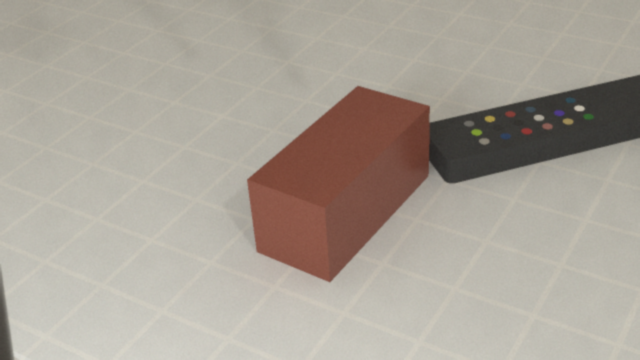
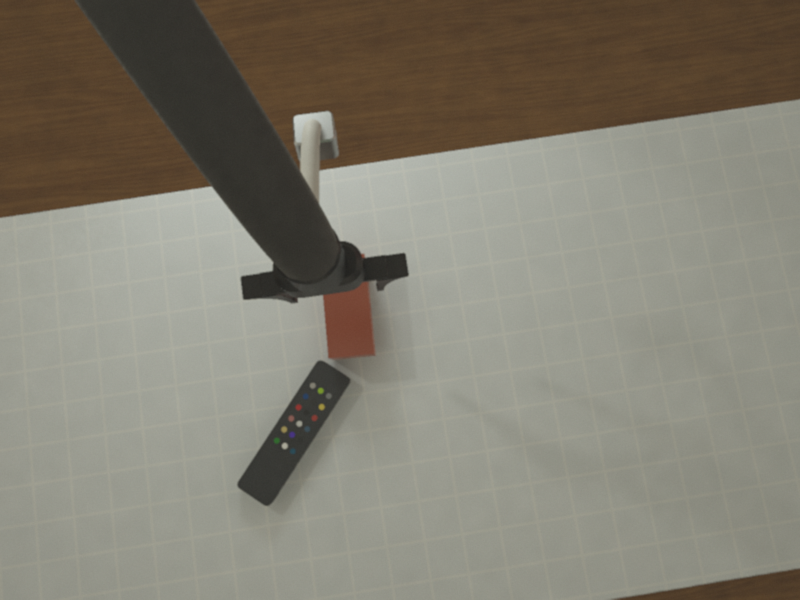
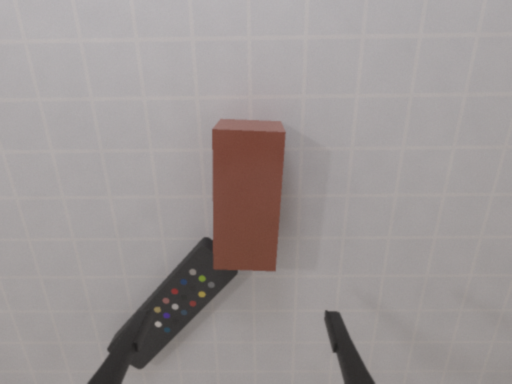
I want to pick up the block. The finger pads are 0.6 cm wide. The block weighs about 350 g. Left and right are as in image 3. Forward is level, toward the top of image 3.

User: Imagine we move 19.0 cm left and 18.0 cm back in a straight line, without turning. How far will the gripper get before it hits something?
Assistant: All the way
